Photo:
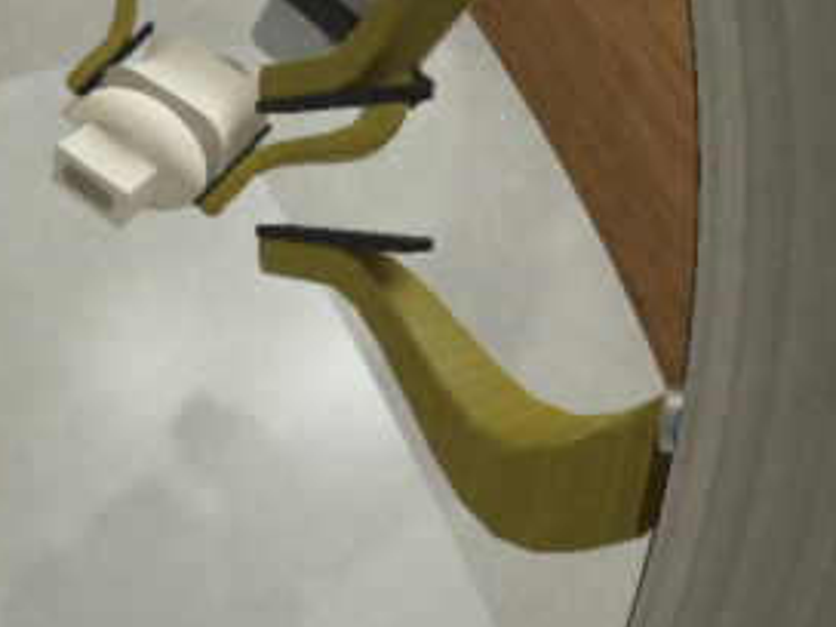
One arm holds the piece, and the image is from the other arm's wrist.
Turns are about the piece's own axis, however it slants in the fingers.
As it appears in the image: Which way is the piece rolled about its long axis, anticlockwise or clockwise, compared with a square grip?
anticlockwise

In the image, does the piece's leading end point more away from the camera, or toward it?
toward

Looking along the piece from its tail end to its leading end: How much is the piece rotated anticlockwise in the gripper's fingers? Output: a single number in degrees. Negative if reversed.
-13

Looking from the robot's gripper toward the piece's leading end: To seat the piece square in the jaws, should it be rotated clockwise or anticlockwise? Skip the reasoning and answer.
anticlockwise

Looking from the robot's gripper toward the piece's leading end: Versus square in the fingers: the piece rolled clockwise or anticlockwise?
clockwise
